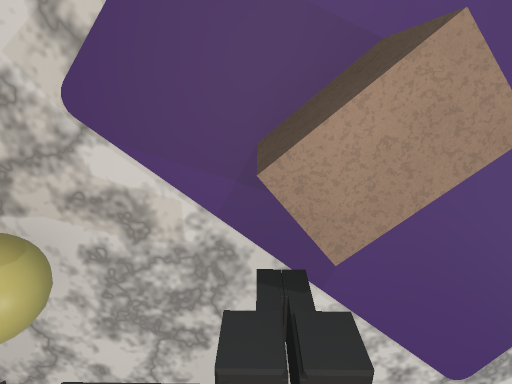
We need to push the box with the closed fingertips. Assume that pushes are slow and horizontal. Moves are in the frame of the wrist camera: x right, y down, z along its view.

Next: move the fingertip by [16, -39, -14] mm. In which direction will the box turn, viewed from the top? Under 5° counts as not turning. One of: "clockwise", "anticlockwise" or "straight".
straight

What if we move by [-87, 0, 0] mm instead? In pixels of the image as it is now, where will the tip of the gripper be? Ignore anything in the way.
[82, 290]
